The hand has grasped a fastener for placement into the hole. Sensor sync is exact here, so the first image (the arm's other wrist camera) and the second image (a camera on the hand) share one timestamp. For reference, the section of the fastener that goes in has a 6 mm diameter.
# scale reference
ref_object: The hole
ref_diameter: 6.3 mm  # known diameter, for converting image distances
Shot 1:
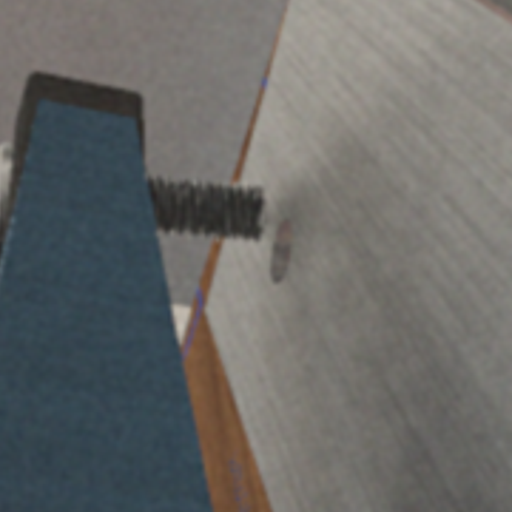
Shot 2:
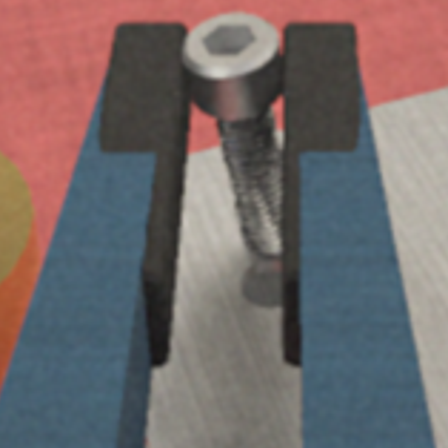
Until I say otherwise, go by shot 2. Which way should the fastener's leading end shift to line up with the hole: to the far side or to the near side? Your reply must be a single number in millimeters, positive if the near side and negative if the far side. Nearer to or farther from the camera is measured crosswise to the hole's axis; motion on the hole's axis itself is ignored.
5.1

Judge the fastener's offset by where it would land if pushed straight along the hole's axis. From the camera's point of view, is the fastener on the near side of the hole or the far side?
The far side.

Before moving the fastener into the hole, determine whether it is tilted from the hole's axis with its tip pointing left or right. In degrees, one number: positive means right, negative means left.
8
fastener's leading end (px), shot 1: (261, 214)
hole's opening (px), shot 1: (281, 251)
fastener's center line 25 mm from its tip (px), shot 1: (5, 191)
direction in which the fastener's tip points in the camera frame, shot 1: [0.99, 0.10, 0.08]
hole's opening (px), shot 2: (270, 283)
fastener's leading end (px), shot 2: (269, 236)
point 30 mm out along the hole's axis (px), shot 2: (266, 53)
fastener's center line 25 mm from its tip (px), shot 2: (230, 49)
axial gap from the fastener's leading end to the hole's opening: 1.4 mm
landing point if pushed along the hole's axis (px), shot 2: (270, 245)
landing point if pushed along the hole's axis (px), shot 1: (275, 216)
